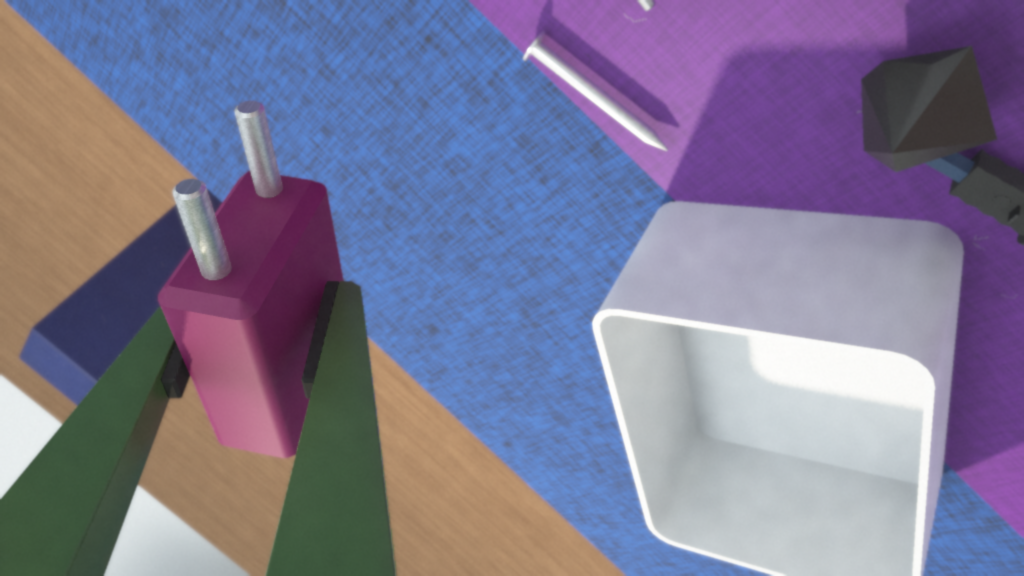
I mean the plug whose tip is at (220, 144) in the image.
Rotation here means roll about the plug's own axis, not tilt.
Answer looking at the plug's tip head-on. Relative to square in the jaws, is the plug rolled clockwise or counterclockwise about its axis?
clockwise
